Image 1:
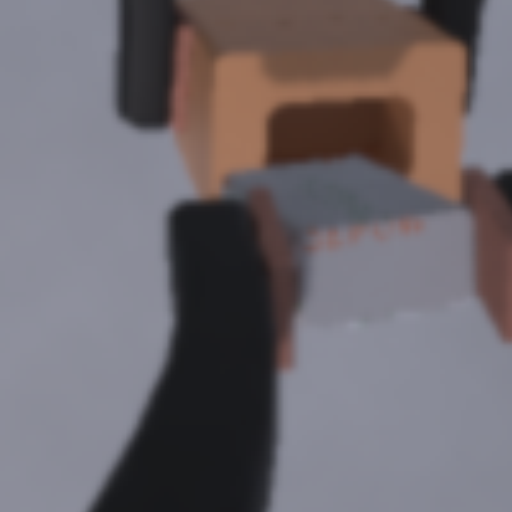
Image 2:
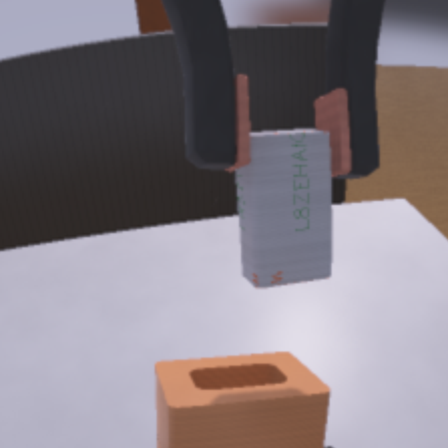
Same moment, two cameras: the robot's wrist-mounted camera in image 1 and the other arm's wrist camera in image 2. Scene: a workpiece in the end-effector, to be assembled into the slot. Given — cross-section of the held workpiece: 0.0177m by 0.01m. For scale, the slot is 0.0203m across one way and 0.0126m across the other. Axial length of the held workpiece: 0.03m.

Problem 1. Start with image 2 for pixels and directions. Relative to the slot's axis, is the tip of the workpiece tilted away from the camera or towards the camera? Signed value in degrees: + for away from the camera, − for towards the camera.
9
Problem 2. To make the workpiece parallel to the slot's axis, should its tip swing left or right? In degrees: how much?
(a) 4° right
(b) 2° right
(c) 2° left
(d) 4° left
c
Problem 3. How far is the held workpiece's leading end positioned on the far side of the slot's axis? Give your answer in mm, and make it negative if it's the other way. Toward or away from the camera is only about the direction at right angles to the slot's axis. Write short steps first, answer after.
Image 2: tip at (286, 276), slot at (237, 375)
Image 1: tip at (296, 206), slot at (341, 145)
Let g be the gap along the axis, d the offset away from image 2's camera, and s the offset to the right in image 2
s ≈ 10.0 mm
In image 2 it looks 20.8 mm out along the axis: 0.93 g + 0.37 d - 0.02 s = 20.8
In image 1 it looks -8.3 mm across the axis (right is positive): -0.84 d - 0.55 s = -8.3
Solving: g = 21.3 mm, d = 3.3 mm
So: 3.3
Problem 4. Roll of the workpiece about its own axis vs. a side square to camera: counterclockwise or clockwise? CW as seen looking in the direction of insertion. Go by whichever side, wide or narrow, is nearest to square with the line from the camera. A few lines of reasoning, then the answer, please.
Across its tip, its midline runs from (247, 282) to (323, 270)
Square to the camera, that would run from (245, 276) to (328, 276)
So it's rolled about 23° counterclockwise
So: Counterclockwise
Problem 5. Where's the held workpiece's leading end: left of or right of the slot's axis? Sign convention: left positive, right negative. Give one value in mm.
-10.0
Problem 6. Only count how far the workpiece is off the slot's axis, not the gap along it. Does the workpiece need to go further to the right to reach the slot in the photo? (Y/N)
N
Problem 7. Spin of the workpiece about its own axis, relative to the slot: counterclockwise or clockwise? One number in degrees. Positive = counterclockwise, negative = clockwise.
2
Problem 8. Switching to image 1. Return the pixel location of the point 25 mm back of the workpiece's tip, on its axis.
(372, 257)
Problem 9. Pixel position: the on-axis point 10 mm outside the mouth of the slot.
(360, 169)
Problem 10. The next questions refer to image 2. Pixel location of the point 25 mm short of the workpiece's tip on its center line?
(282, 156)
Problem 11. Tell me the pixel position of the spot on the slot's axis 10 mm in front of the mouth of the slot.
(238, 331)
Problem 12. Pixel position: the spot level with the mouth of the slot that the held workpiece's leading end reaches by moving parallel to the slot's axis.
(283, 371)
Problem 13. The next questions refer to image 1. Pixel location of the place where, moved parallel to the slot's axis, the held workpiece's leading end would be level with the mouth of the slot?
(262, 150)
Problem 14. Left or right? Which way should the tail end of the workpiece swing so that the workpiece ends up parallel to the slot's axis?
Left
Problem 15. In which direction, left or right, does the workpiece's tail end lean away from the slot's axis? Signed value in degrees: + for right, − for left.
5
